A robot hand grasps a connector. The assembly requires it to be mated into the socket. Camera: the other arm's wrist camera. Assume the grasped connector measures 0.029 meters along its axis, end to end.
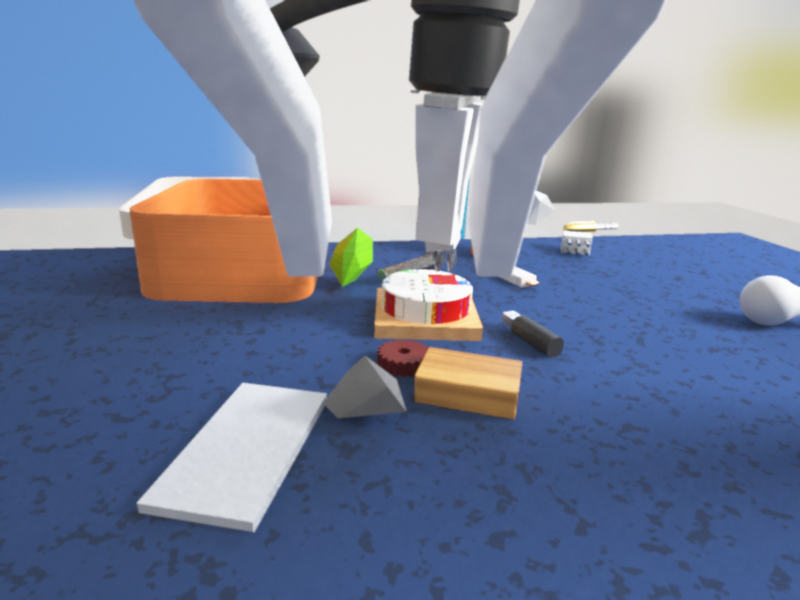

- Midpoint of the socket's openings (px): [417, 284]
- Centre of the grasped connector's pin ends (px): [446, 266]
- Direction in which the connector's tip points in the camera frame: [0.14, 0.92, 0.36]
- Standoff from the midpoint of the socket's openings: 11.7 mm
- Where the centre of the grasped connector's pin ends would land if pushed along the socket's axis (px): [445, 284]
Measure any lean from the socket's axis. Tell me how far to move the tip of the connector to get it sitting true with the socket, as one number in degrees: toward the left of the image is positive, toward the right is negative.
10°
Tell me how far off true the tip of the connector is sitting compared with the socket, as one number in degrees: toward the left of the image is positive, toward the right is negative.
-10°
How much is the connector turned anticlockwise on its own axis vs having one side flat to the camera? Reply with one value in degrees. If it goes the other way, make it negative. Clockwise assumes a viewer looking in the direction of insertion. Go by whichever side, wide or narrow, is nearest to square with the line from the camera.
-11
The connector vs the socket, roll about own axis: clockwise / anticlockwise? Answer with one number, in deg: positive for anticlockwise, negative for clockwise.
-15
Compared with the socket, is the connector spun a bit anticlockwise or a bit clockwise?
clockwise
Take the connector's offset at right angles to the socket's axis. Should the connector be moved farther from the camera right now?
No
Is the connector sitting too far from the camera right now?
Yes
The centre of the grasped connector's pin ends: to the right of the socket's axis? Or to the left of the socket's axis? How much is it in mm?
17.2 mm right
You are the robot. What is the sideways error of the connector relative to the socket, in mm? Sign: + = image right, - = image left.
+17.2 mm
